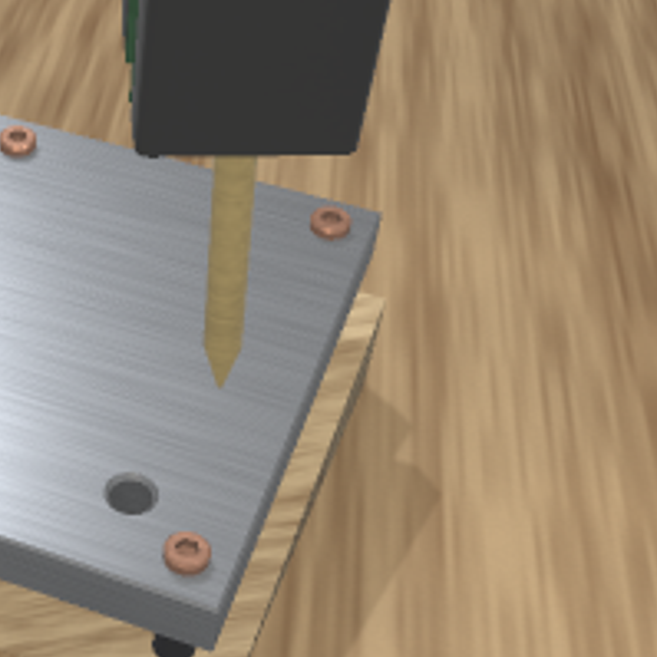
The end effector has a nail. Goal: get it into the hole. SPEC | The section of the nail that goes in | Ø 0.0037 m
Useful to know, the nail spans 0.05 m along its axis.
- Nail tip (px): [219, 386]
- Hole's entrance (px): [131, 493]
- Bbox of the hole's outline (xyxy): [109, 476, 153, 510]
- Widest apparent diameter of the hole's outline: 44 px
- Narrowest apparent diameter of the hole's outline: 34 px
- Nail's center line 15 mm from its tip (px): [228, 266]
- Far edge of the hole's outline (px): [133, 477]
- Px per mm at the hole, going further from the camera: 7.0
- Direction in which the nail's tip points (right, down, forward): [0.07, 0.71, 0.70]
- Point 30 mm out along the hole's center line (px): [149, 302]
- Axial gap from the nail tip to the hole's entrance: 25.3 mm
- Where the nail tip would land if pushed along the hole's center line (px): [197, 543]
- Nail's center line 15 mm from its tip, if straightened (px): [236, 275]

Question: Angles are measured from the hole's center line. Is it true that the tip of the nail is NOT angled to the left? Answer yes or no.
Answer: yes

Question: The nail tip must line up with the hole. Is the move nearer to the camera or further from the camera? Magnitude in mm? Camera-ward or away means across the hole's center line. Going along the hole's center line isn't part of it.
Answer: 5.8 mm further

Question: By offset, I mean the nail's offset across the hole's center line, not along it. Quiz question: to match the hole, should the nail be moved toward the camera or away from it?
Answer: Away from it

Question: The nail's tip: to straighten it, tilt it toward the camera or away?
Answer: Away, by 4°.
